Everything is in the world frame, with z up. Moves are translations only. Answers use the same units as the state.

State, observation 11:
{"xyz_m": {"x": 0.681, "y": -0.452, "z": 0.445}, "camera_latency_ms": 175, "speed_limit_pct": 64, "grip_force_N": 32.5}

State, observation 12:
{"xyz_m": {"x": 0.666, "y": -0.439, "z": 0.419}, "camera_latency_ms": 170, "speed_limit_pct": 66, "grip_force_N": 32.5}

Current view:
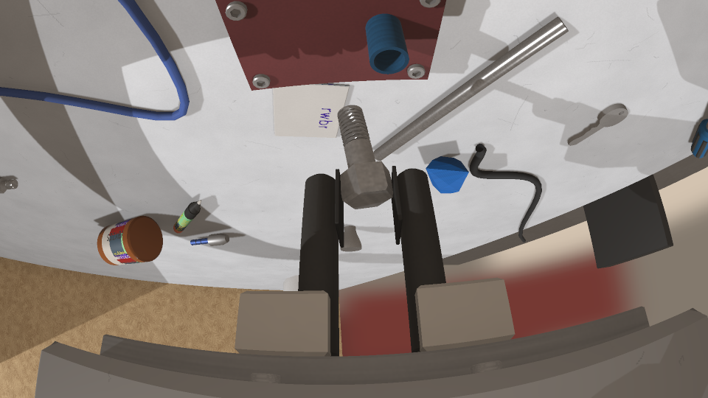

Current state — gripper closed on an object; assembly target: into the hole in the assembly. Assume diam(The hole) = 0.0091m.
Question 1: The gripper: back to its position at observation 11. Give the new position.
{"x": 0.681, "y": -0.452, "z": 0.445}
